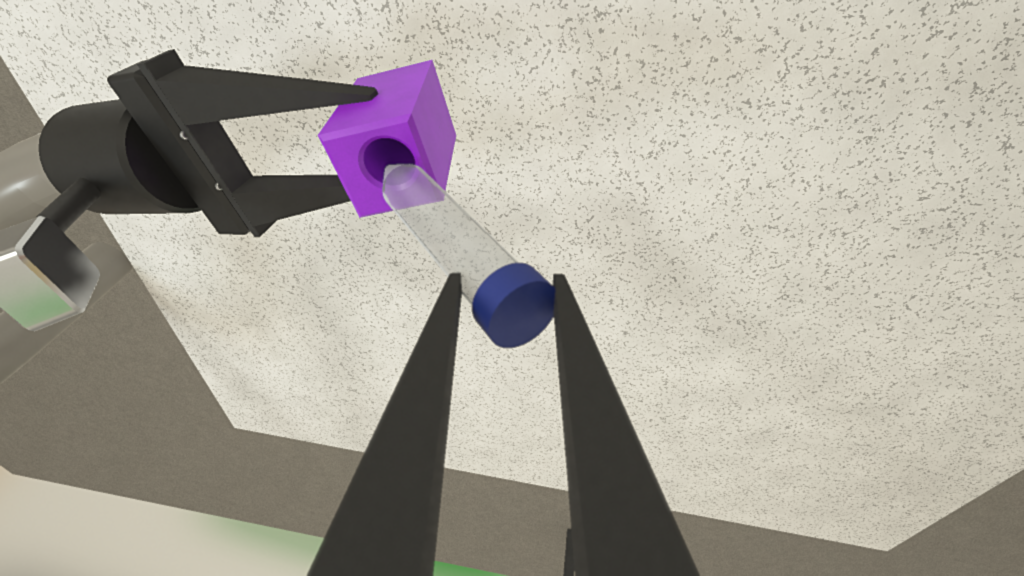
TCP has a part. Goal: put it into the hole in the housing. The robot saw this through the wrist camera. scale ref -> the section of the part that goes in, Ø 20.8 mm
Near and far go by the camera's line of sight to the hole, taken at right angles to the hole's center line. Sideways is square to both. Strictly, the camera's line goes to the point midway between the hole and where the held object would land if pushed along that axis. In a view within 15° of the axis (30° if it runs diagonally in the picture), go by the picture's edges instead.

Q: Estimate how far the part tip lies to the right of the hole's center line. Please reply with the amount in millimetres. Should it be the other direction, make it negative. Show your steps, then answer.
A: Leading end at (390, 170), hole at (388, 164)
Gap along the axis ≈ 6.7 mm
Pushed straight in, it lands at (393, 163)
Its miss has a component of 3.7 px right
Scale that way ≈ 2.28 px/mm
Offset = 3.7 / 2.28 = 1.6 mm
Final answer: 1.6
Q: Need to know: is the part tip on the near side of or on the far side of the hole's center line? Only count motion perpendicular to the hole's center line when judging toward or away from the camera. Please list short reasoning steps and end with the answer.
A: Leading end at (390, 170), hole at (388, 164)
Gap along the axis ≈ 6.7 mm
Pushed straight in, it lands at (393, 163)
Its miss has a component of 2.5 px to the near side
Scale that way ≈ 1.9 px/mm
Offset = 2.5 / 1.9 = 1.3 mm
Final answer: near side
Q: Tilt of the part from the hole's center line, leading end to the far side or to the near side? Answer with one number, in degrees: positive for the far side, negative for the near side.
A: 17
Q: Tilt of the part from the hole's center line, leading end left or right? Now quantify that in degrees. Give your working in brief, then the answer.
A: Leading end at (390, 170)
50 mm back along its center line: (437, 221)
If it were straight, that would be at (365, 234)
The difference has a component of 61.4 px right
At about 2.72 px/mm, that's 61.4 / 2.72 = 22.6 mm
Its tail end leans asin(22.6 / 50) = 27° that way, so its leading end points left
Final answer: 27° left
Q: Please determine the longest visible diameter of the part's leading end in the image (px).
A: 12
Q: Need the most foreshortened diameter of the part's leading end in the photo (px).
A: 10
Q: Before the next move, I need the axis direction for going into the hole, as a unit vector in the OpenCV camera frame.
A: [0.00, -0.66, 0.75]
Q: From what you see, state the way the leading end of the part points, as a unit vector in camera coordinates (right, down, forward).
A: [-0.52, -0.55, 0.66]
